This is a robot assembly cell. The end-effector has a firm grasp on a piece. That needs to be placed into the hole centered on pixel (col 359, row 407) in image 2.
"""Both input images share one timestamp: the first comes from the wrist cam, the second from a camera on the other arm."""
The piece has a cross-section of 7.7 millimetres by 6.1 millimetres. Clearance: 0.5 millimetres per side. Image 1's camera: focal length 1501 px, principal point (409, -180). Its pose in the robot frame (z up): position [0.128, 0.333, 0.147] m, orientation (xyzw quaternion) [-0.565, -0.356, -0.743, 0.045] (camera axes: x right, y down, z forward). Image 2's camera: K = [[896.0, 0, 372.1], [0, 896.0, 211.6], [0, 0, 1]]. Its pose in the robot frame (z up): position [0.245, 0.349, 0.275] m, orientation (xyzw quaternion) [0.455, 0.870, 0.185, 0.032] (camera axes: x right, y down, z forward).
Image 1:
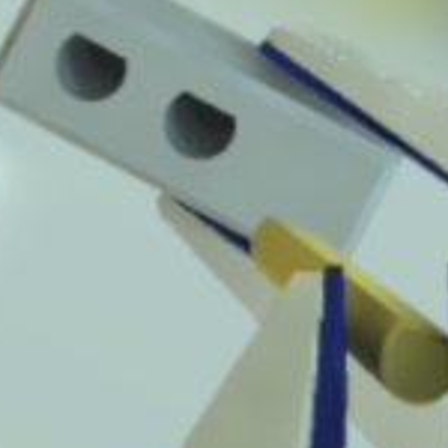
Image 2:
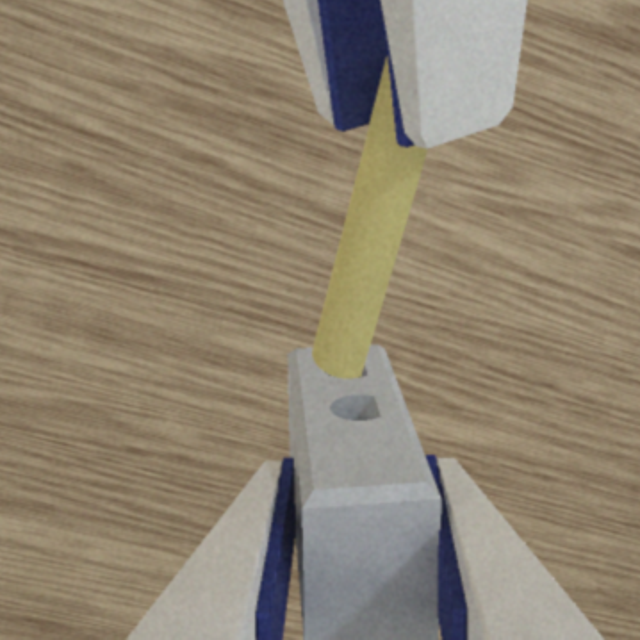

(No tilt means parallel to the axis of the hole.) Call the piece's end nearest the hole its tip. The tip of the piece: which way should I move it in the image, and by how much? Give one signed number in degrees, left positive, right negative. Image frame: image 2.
-13°
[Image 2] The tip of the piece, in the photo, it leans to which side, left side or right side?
left
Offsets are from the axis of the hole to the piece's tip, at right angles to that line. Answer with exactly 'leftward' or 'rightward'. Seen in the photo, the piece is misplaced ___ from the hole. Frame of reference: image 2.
leftward
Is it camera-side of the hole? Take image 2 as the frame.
Yes.
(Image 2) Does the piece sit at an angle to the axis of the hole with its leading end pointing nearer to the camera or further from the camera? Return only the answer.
further
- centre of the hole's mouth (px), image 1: (199, 123)
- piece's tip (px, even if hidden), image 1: (283, 243)
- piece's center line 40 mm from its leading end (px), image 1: (414, 351)
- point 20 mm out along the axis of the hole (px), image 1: (171, 158)
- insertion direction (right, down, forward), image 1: [0.01, 0.02, 1.00]
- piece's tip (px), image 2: (341, 360)
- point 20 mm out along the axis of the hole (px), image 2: (358, 277)
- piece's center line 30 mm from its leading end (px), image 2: (397, 155)
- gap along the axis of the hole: 13.9 mm
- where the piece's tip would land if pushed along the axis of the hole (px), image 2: (342, 459)
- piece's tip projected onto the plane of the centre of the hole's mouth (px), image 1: (294, 212)
